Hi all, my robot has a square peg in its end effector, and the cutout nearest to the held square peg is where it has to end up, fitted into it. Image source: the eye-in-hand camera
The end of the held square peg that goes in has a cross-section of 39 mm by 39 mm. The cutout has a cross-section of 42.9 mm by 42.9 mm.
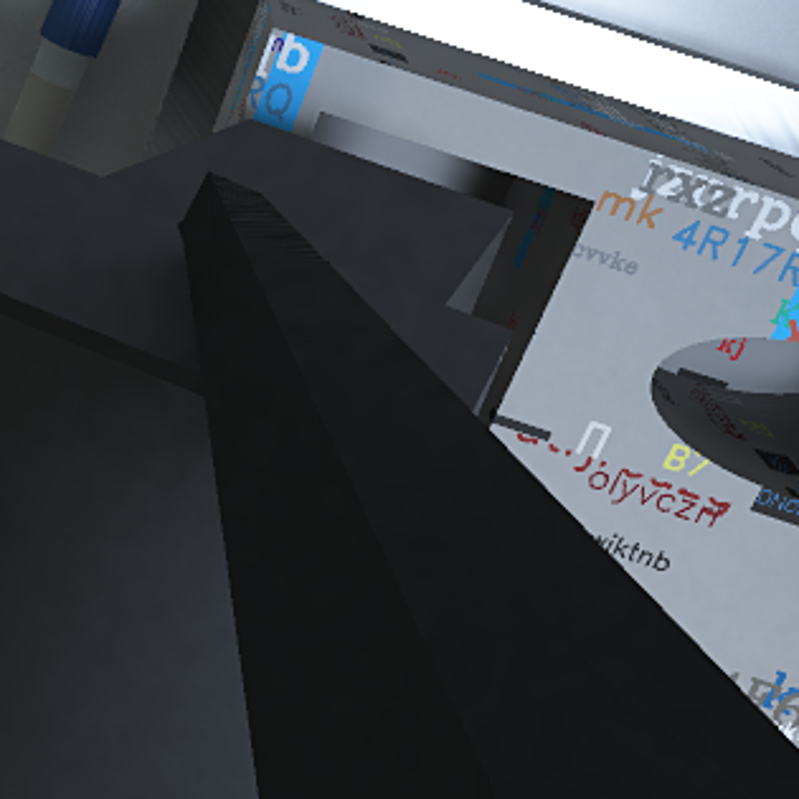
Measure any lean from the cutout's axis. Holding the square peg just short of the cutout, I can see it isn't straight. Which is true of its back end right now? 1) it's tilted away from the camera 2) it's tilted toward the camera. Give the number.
2
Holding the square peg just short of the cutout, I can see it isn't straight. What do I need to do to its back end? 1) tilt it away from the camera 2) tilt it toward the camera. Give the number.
1
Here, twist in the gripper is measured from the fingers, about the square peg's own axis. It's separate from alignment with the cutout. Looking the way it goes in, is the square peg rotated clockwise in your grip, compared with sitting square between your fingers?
No
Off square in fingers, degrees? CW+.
-9°
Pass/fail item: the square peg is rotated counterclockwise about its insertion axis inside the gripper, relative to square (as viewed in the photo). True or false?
True
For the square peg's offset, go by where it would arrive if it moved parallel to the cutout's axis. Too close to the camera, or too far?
Too close.
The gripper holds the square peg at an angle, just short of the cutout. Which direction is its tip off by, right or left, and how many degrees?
Right, 13 degrees
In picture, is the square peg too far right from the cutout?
No
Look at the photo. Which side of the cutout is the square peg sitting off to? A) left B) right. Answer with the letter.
A
